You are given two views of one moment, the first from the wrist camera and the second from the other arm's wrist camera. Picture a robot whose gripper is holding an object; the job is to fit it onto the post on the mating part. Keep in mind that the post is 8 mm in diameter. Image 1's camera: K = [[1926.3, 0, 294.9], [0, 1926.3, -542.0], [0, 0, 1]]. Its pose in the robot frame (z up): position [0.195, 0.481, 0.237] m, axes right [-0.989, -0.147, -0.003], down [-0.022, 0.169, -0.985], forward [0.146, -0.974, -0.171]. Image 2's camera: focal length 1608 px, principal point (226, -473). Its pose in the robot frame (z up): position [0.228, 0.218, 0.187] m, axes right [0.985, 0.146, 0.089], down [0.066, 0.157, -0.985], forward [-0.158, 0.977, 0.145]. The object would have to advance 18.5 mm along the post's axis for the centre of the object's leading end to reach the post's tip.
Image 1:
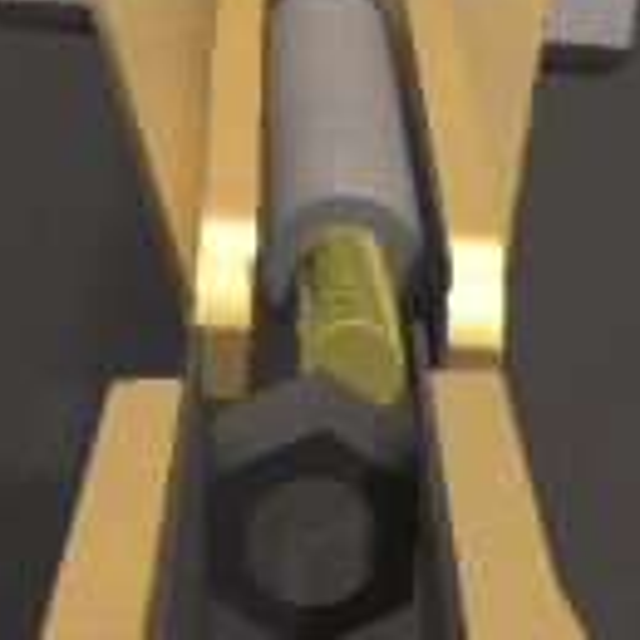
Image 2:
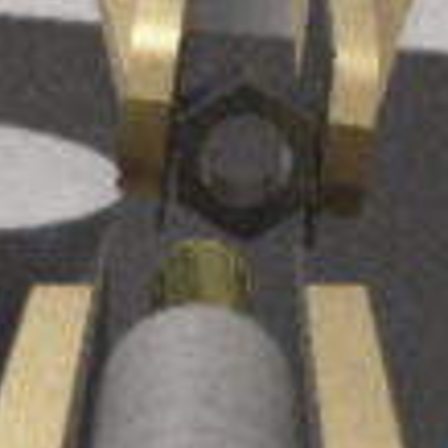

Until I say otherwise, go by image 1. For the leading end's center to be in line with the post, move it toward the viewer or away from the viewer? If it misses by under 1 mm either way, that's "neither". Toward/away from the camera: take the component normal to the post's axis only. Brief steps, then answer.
Image 1: leading end at (310, 472), post at (352, 373)
Image 2: leading end at (244, 161), post at (201, 286)
Let g be the gap along the axis, d the offset away from image 1's camera, and s the offset to the right in image 1
s ≈ -3.2 mm
In image 1 it looks 5.5 mm out along the axis: 0.45 g + 0.89 d + 0.02 s = 5.5
In image 2 it looks 10.4 mm out along the axis: 0.42 g - 0.9 d + 0.1 s = 10.4
Solving: g = 18.7 mm, d = -3.2 mm
Final answer: Away
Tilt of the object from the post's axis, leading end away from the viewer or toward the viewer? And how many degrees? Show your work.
If it were straight, the object would be seen about 29° from end-on
It's seen about 33° from end-on
Its rear end leans 33 - 29 = 4° away from the viewer, so its leading end points toward the viewer
Final answer: Toward, 4°
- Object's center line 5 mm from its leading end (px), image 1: (312, 522)
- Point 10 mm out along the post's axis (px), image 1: (358, 446)
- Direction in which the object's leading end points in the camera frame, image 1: [-0.01, -0.10, 1.00]
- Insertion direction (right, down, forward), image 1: [-0.01, -0.03, 1.00]
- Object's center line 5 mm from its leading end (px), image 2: (244, 144)
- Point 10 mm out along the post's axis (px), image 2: (203, 232)
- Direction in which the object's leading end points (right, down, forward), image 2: [0.00, -0.07, -1.00]
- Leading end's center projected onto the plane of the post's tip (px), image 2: (247, 252)
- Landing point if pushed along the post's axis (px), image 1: (305, 333)
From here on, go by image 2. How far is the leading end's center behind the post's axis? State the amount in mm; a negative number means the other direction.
-2.7
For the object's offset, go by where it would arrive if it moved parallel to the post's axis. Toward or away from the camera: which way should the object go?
Away from the camera
